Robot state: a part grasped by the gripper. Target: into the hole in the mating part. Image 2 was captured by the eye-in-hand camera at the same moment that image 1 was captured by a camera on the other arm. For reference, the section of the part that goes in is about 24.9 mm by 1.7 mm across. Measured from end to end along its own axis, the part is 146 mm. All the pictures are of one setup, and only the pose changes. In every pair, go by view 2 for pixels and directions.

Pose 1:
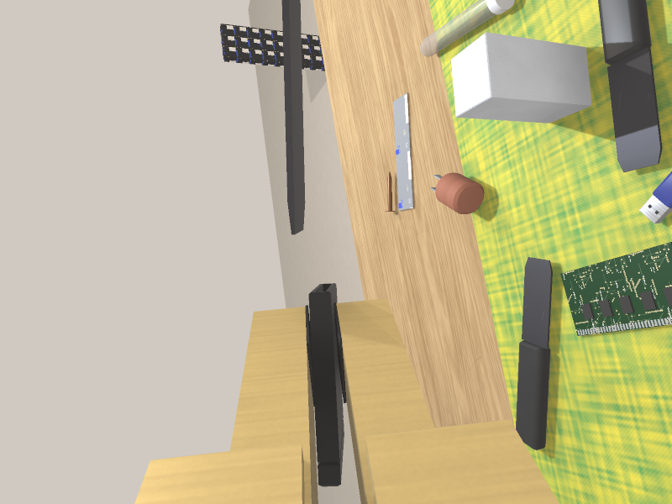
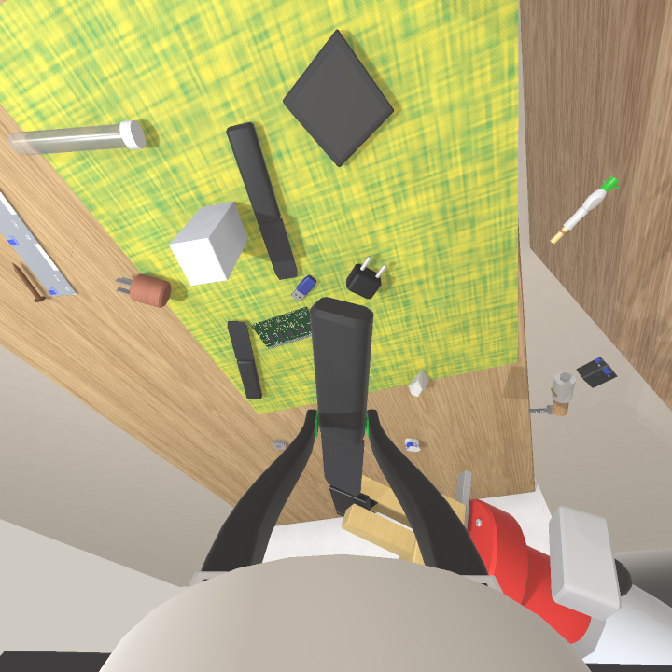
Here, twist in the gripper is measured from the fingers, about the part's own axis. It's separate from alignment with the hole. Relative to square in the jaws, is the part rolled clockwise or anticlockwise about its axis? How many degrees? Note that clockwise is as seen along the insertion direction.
Clockwise, 24°
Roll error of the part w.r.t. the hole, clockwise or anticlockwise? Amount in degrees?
0°
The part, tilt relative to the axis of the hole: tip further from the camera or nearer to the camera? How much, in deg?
Further, 2°
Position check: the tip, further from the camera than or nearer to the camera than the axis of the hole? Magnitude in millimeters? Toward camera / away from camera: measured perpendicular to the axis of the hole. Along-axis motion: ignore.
Nearer, 5.0 mm
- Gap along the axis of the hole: 15.2 mm

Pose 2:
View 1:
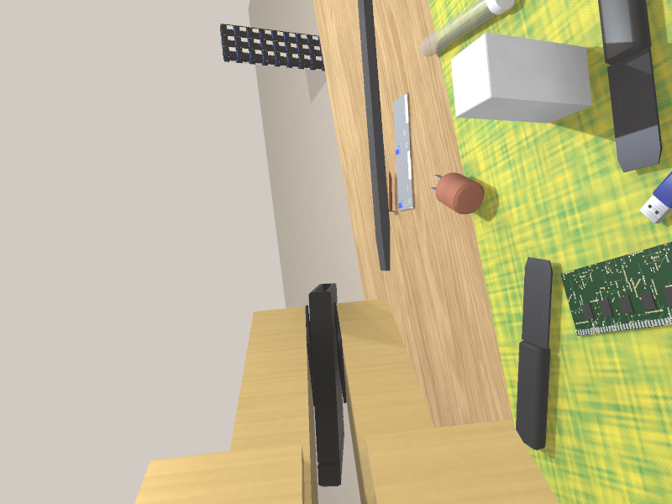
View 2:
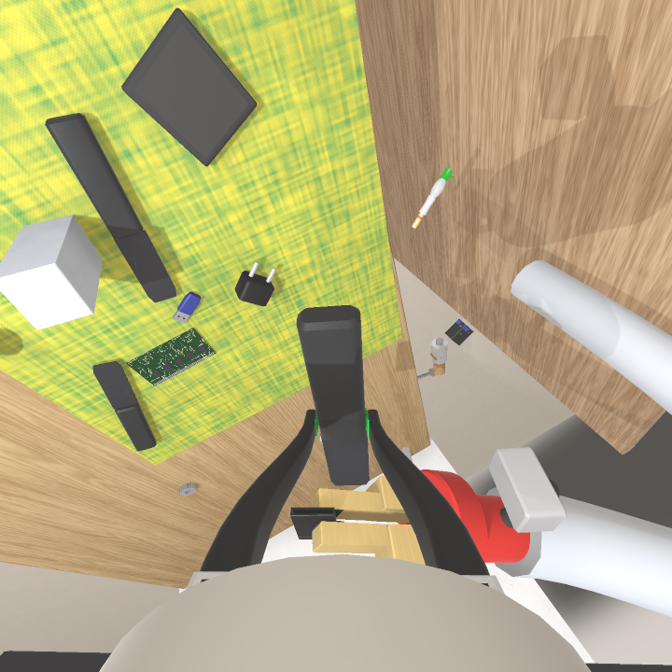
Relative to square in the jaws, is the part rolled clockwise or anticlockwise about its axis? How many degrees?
0°
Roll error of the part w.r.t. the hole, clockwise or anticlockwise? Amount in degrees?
0°
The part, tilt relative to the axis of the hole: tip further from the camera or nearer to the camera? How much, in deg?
Further, 1°
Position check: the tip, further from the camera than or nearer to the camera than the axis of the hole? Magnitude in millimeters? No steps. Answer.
Further, 10.9 mm
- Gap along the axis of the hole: 4.8 mm

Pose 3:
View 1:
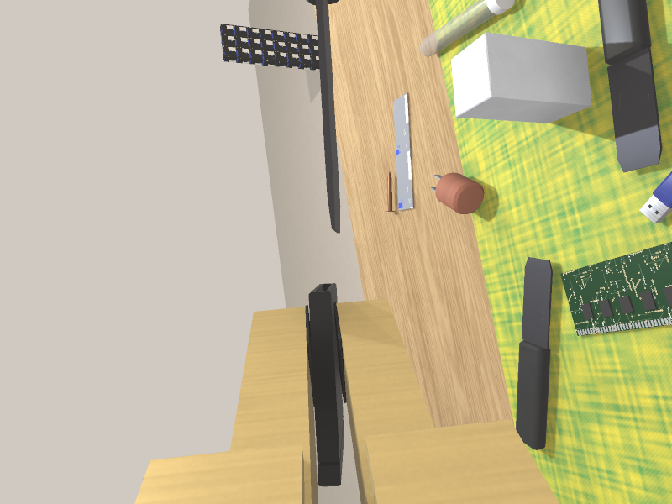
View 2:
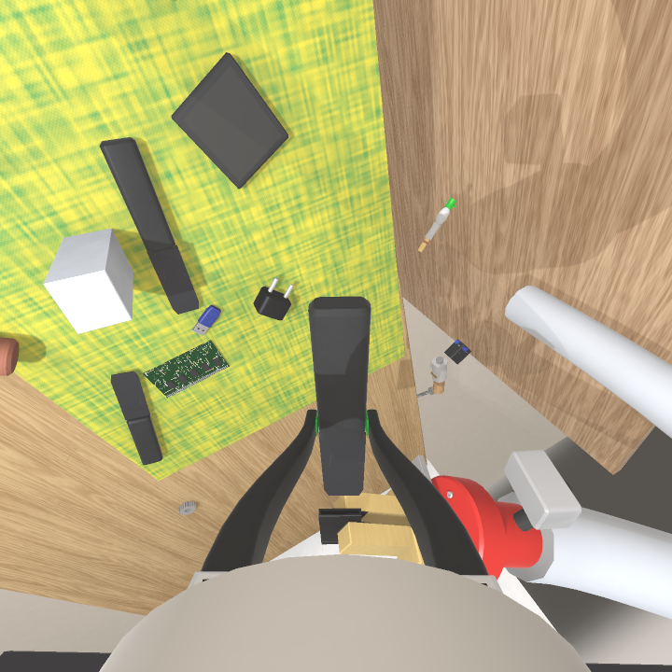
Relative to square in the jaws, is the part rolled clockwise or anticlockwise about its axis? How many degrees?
0°
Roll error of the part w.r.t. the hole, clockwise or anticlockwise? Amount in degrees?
Clockwise, 1°
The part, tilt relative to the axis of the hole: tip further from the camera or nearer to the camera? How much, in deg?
0°
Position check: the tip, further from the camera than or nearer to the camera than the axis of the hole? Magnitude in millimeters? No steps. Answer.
Further, 4.2 mm
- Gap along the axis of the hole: 14.8 mm
